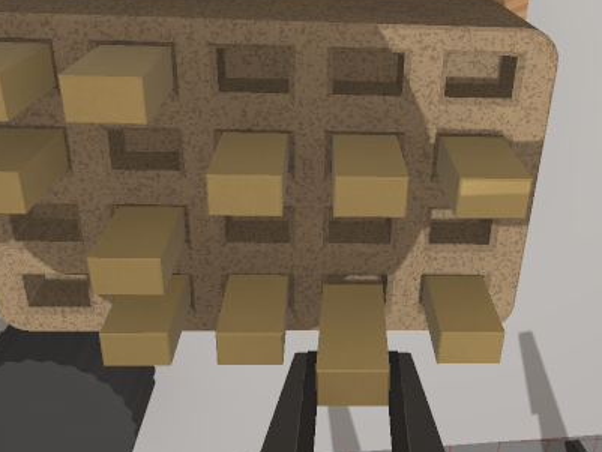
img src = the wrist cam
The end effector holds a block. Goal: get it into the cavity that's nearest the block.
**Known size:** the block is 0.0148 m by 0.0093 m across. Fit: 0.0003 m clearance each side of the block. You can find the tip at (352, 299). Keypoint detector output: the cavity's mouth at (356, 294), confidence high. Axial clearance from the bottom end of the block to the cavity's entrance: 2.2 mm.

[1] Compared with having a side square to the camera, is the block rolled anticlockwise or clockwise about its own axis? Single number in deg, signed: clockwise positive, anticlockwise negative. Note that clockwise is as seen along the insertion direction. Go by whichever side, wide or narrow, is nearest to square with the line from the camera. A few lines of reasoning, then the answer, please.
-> Across its tip, its midline runs from (325, 299) to (380, 299)
Square to the camera, that would run from (325, 299) to (380, 299)
So it's rolled about 0°
Answer: 0
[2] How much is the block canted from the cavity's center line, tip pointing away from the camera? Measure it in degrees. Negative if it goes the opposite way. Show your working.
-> Tip at (352, 299)
30 mm back along its center line: (352, 387)
If it were straight, that would be at (359, 395)
The difference has a component of 8.5 px nearer to the camera
At about 3.65 px/mm, that's 8.5 / 3.65 = 2.3 mm
Its tail end leans asin(2.3 / 30) = 4° that way, so its tip points further from the camera
Answer: 4
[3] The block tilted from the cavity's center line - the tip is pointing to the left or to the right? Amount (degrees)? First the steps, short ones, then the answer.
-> Tip at (352, 299)
30 mm back along its center line: (352, 387)
If it were straight, that would be at (359, 395)
The difference has a component of 6.5 px to the left
At about 4.89 px/mm, that's 6.5 / 4.89 = 1.3 mm
Its tail end leans asin(1.3 / 30) = 2° that way, so its tip points to the right
Answer: right, 2°
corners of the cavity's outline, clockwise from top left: (327, 278), (388, 278), (385, 310), (326, 310)
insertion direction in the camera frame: [-0.05, -0.38, 0.92]
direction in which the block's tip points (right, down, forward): [0.00, -0.31, 0.95]
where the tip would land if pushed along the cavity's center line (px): (352, 293)
